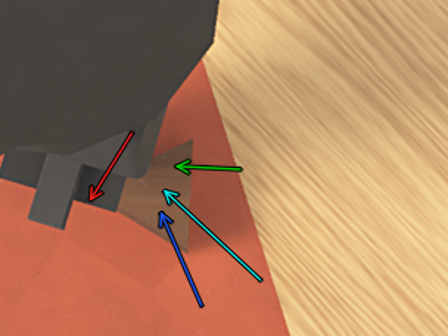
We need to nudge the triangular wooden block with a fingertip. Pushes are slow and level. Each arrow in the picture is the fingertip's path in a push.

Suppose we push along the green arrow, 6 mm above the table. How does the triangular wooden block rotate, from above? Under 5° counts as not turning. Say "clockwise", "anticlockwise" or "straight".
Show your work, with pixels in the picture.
The push goes from (240, 169) to (177, 166).
In the picture, it goes mostly left.
The center of mass is at (157, 195).
The push's line passes above the center of mass.
Pushing left, above the center of mass, turns it counterclockwise.
Answer: anticlockwise
